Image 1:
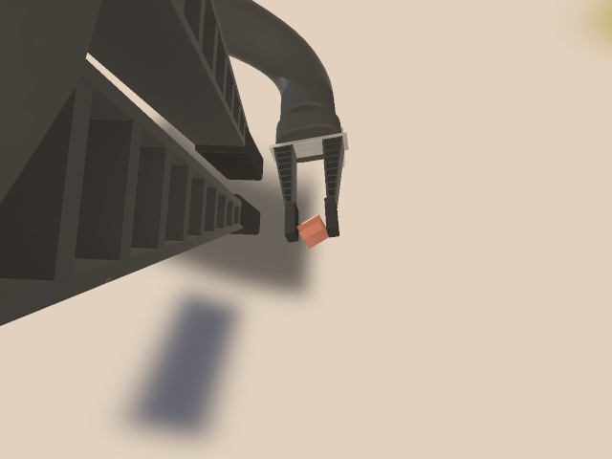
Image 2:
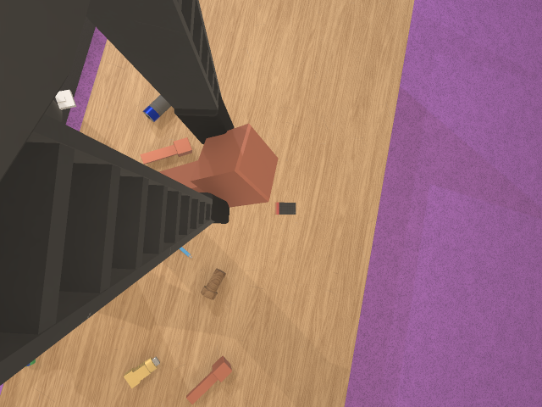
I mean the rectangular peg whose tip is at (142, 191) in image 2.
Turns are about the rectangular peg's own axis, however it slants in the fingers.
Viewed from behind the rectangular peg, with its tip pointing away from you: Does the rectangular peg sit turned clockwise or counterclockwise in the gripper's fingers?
Clockwise
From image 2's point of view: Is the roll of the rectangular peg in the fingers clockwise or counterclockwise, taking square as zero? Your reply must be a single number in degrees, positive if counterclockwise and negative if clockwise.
-23
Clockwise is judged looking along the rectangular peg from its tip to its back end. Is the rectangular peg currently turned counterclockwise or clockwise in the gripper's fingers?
Counterclockwise
